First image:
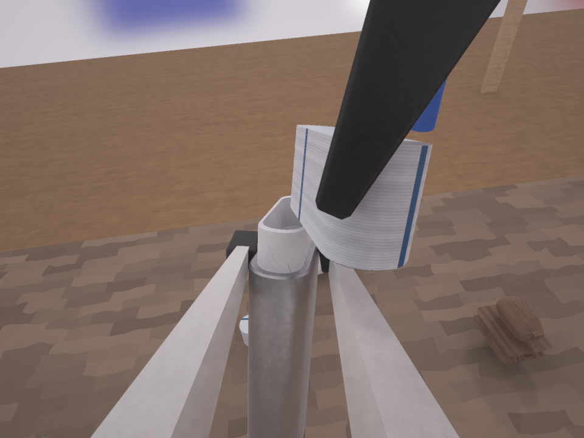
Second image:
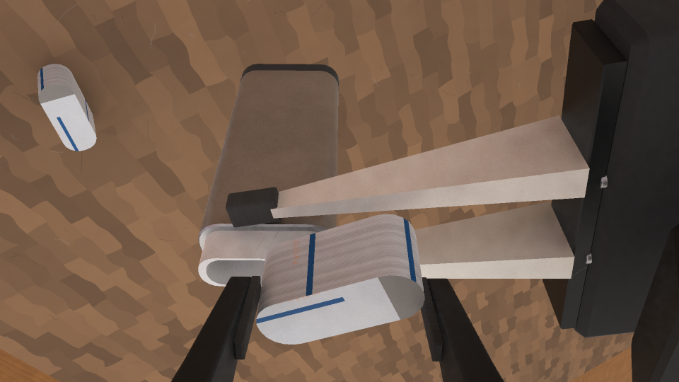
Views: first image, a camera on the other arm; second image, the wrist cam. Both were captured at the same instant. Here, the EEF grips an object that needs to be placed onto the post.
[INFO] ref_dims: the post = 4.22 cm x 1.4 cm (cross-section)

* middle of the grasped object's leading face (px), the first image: [338, 227]
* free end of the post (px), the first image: [291, 210]
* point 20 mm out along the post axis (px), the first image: [294, 150]
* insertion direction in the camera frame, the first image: [-0.05, 0.95, 0.32]
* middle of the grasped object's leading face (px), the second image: [339, 249]
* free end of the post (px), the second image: [263, 273]
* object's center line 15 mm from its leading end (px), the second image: [338, 288]
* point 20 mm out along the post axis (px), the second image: [255, 324]
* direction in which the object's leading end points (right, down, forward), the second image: [0.01, -0.64, 0.77]
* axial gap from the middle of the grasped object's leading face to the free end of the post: 5 mm
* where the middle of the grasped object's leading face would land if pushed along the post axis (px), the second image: [339, 238]
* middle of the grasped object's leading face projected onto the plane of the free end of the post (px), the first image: [336, 244]
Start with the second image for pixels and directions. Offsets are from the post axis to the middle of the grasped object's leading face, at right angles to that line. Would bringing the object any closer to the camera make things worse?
Yes
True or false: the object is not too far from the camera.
True
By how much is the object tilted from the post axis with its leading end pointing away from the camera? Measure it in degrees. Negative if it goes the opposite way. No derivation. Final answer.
2
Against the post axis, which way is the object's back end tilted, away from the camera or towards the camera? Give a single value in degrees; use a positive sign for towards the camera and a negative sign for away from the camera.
2
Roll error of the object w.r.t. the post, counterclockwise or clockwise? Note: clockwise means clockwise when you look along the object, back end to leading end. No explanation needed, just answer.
counterclockwise
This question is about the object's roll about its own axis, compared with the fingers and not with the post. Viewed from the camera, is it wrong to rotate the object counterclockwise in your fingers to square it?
Yes
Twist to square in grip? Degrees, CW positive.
+22°
